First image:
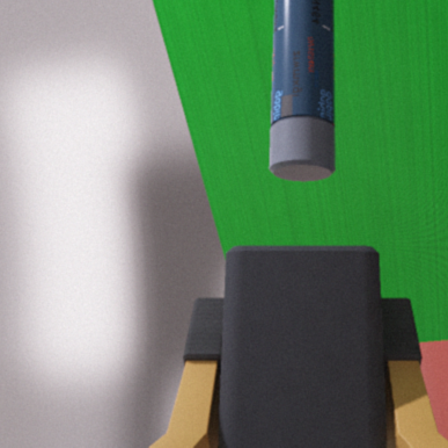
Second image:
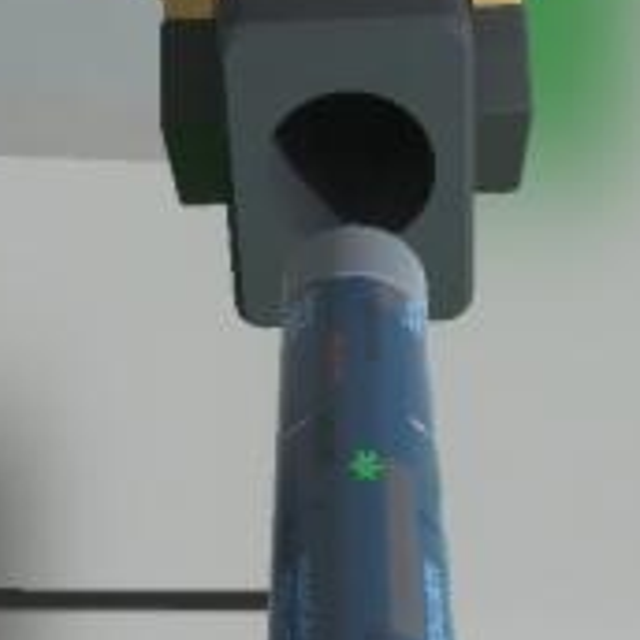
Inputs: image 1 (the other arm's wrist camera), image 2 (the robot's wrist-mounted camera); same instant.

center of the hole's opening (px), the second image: x=349, y=171
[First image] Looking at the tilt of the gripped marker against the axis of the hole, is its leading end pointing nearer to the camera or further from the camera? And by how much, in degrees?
0°
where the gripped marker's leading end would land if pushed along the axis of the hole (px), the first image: x=302, y=260
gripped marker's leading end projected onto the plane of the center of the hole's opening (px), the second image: x=350, y=200
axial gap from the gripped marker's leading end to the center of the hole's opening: 2.1 cm
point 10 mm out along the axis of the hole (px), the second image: x=350, y=209
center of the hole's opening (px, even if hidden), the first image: x=302, y=258
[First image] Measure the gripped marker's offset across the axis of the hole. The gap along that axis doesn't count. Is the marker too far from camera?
Yes
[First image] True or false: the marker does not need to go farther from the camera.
True
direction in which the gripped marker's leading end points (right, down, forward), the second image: [0.00, -0.57, 0.82]
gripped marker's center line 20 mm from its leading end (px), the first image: x=303, y=97
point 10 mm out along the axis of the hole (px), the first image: x=302, y=214
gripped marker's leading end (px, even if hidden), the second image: x=354, y=285
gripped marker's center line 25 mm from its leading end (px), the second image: x=356, y=406
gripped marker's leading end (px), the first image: x=302, y=173
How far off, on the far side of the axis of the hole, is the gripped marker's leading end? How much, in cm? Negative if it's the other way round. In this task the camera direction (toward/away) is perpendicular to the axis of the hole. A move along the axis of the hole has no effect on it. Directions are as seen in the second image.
0.4
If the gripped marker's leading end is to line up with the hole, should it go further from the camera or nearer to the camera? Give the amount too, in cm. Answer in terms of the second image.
0.4 cm nearer
